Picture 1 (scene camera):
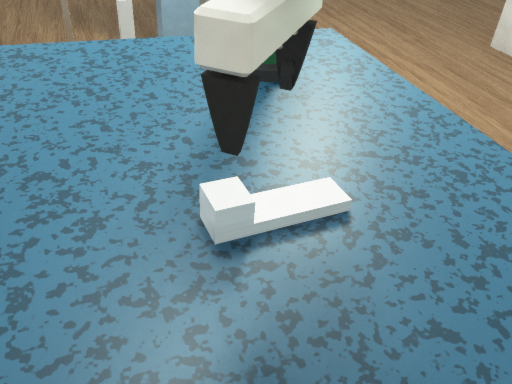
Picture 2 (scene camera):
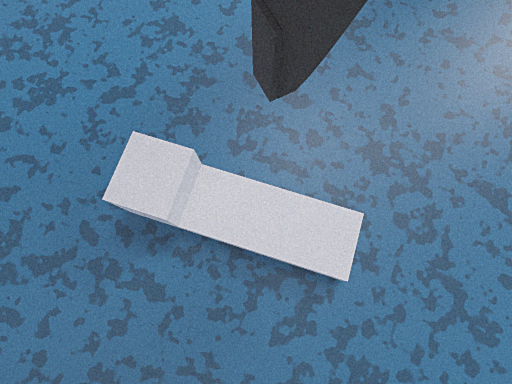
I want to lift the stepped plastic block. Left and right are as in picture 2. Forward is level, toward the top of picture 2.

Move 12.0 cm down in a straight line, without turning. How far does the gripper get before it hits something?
About 10.6 cm
